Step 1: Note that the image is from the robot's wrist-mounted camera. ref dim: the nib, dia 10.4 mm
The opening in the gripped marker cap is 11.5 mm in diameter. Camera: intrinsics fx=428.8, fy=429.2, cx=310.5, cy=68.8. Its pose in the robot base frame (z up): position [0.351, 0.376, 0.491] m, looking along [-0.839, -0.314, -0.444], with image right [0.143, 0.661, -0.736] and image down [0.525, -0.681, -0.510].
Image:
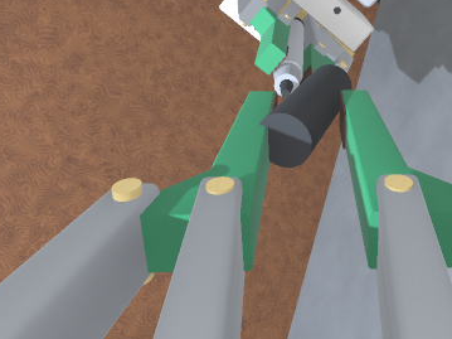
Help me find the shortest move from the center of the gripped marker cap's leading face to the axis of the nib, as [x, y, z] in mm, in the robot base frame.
[0.1, -16.4, 6.3]

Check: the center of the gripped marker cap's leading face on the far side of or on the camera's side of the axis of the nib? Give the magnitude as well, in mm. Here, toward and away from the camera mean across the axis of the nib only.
camera's side, 8.3 mm

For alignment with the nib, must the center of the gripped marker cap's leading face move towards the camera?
no

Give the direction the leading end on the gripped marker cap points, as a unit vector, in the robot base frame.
[-0.87, 0.10, -0.49]

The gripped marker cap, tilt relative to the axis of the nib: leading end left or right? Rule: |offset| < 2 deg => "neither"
right

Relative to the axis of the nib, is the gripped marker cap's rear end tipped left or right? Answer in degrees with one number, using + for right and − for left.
-18

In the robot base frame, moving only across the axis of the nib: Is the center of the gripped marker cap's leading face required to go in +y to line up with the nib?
no

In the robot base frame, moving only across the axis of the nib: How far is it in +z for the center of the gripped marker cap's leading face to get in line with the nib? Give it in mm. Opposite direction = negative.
6.3
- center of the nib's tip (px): [285, 93]
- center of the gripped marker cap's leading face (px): [331, 84]
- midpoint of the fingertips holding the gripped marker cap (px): [308, 108]
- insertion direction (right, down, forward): [-0.01, -0.29, 0.96]
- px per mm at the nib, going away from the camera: 2.6
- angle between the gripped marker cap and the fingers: 18 deg
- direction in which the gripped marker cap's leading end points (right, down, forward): [0.30, -0.27, 0.91]
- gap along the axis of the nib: 14.5 mm
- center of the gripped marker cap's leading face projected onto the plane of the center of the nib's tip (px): [328, 71]
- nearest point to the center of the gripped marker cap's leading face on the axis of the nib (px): [283, 109]
